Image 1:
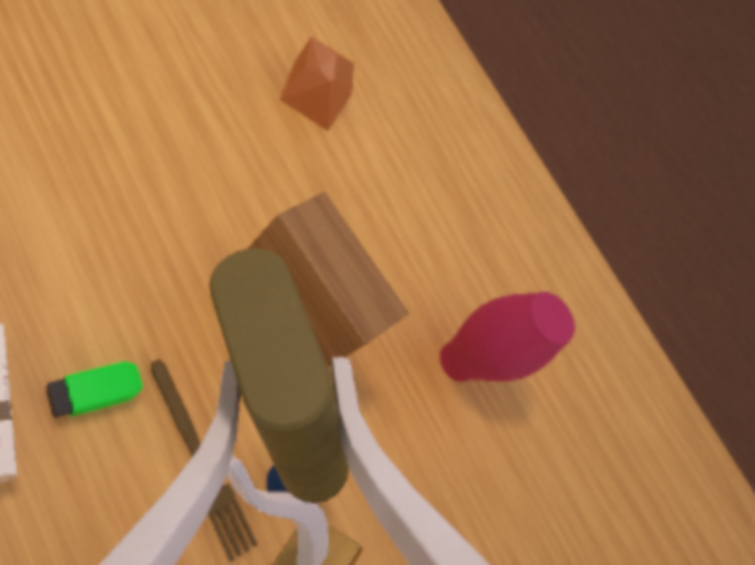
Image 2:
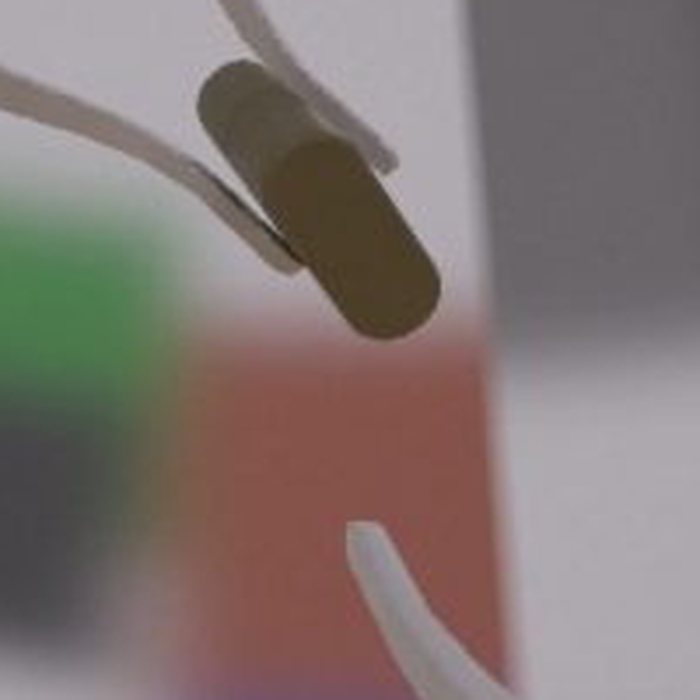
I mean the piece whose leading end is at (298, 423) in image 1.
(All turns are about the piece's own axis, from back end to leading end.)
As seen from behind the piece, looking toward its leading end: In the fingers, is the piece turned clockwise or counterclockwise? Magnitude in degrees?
counterclockwise, 17°
